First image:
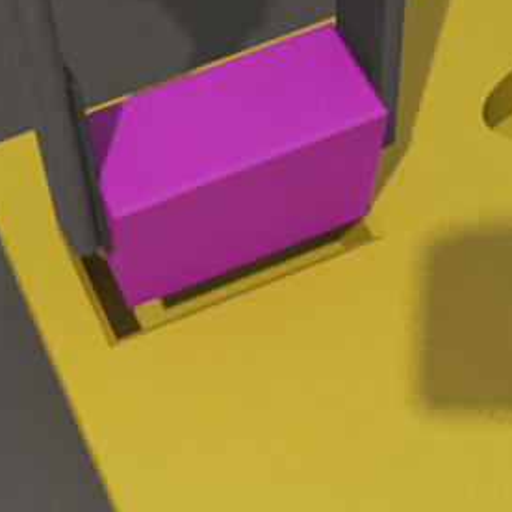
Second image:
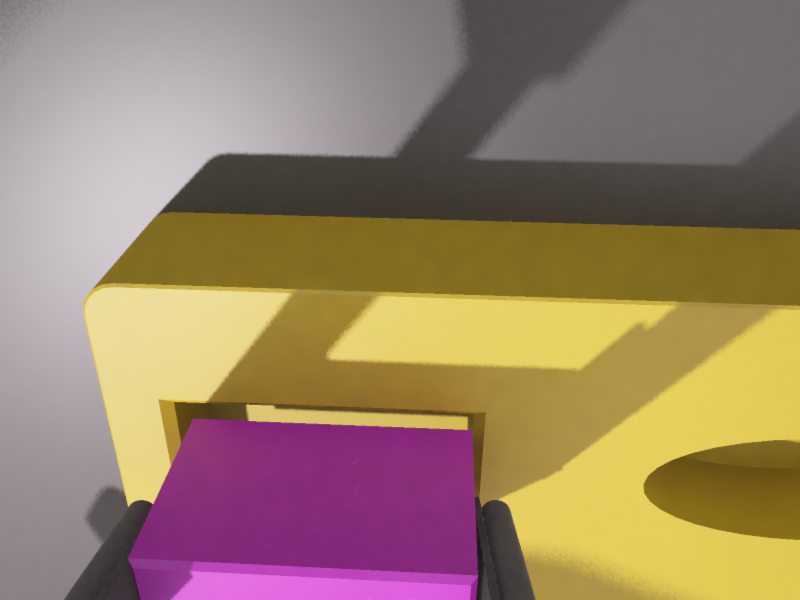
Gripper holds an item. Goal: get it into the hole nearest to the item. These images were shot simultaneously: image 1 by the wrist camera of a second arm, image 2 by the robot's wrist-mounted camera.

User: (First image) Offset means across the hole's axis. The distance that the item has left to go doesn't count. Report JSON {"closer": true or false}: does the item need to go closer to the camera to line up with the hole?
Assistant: {"closer": true}
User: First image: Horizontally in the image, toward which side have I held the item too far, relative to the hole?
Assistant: The right.
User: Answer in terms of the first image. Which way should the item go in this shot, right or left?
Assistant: It should go left.
